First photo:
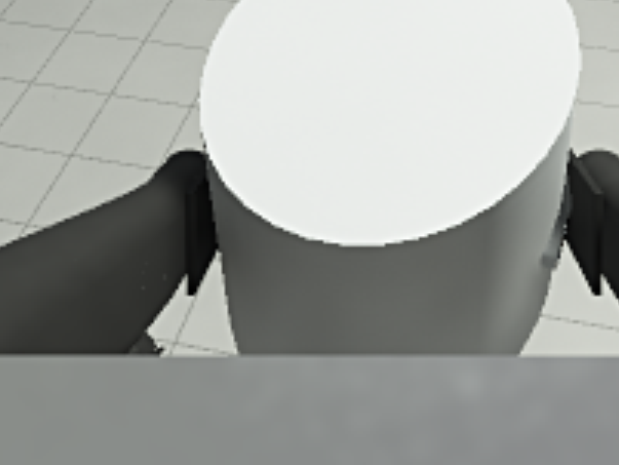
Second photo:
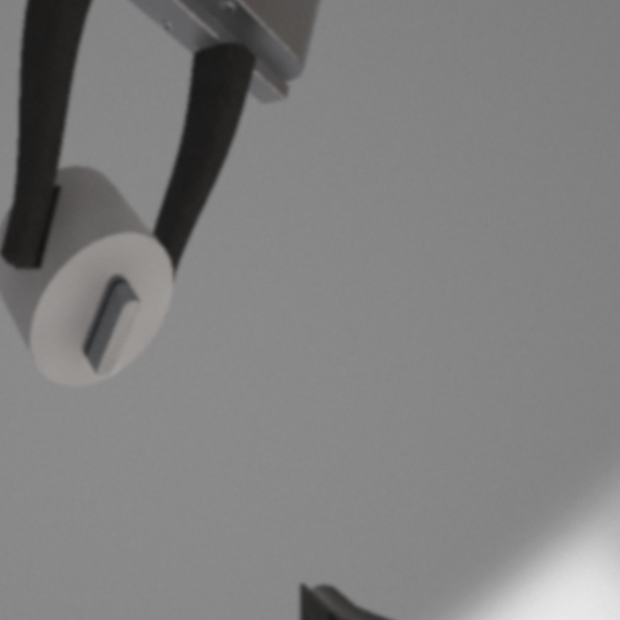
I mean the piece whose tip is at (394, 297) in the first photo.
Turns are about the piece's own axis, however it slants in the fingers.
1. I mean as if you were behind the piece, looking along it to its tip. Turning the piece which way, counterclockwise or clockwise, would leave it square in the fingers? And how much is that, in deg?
Counterclockwise, 19 deg
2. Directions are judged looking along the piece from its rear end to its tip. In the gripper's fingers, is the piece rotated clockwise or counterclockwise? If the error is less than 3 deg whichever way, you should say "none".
Clockwise
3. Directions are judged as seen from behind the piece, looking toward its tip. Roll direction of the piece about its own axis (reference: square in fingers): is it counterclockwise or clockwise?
Clockwise
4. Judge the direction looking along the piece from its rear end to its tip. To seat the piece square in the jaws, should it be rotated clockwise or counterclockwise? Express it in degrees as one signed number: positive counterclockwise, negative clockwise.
19
